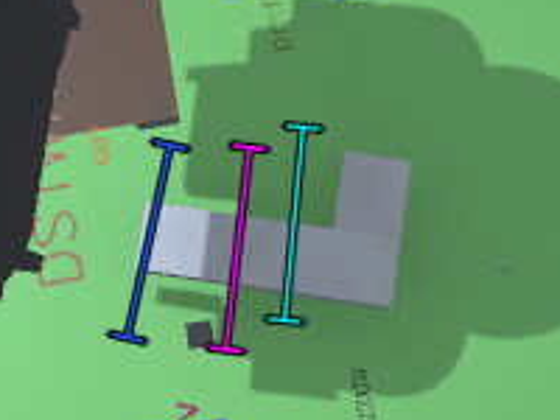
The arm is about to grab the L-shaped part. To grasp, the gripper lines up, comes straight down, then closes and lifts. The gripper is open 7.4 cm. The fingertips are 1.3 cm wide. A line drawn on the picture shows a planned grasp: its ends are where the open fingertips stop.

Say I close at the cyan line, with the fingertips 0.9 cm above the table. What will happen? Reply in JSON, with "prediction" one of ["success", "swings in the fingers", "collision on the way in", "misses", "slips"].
{"prediction": "success"}
